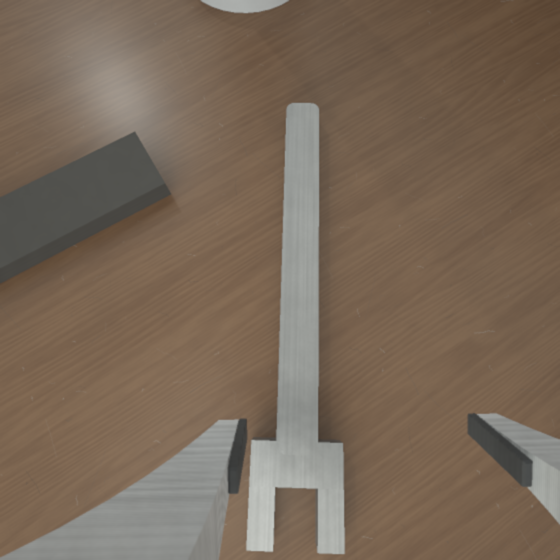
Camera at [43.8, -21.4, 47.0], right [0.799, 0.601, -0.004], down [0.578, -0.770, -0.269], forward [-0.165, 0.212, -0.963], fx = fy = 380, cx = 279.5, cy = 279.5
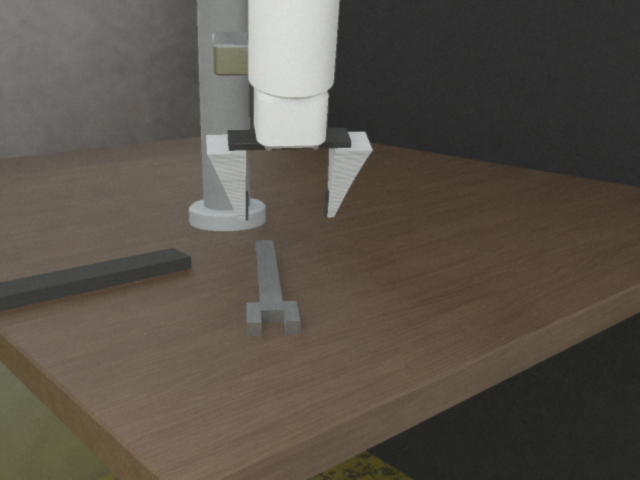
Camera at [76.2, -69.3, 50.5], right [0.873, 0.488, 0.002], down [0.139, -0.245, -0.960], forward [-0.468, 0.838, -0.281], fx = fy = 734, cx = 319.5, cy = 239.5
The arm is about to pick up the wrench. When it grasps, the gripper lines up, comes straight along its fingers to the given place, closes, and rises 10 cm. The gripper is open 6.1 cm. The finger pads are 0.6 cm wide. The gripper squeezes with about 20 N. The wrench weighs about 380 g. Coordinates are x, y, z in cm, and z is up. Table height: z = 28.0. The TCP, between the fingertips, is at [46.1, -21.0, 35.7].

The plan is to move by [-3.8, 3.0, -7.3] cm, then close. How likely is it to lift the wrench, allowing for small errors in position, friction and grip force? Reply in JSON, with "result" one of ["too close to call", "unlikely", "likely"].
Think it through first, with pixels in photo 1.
Open fingertips: [237, 311] and [360, 308]
Their height above the table: 0.4 cm
Way in: clear.
The fingers overlap it by 0.8 cm from their tips.
Width at the pads: 1.8 cm
Once gripped, the pads press on it head-on.
Weight: about 380 g
Center of mass: [298, 314]
The pads can hold that.
Answer: {"result": "likely"}
